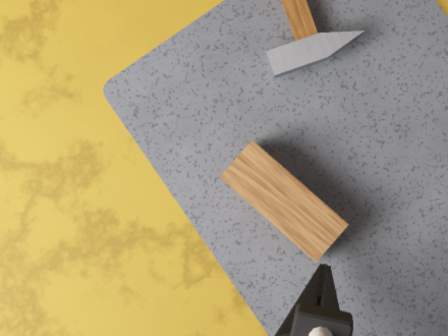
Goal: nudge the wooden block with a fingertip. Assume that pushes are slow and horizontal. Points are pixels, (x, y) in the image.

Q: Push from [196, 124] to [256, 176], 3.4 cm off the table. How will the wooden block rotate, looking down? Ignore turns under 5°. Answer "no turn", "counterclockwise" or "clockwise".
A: no turn
